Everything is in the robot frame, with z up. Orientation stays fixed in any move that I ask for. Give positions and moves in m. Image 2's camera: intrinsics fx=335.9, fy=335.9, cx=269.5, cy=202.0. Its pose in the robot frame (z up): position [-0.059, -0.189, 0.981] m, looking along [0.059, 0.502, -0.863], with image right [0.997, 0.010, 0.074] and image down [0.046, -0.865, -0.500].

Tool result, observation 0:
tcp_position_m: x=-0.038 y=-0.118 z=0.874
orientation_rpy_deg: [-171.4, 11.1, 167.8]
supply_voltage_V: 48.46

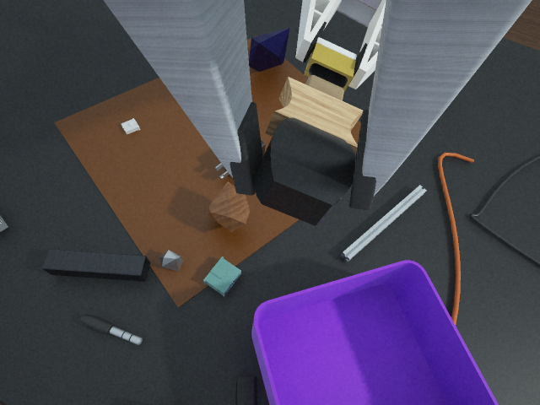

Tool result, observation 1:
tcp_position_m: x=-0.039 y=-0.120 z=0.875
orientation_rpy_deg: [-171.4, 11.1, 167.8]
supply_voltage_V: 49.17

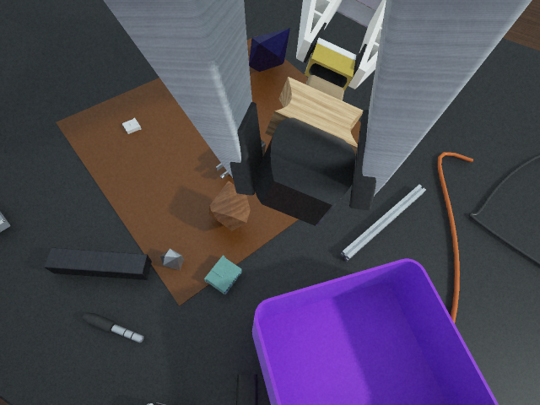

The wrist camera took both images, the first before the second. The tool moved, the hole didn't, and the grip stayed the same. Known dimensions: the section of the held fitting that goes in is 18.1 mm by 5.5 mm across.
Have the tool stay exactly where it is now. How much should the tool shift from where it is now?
x=0.000 y=0.000 z=0.000
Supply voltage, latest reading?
49.17 V
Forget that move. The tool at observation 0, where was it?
x=-0.038 y=-0.118 z=0.874
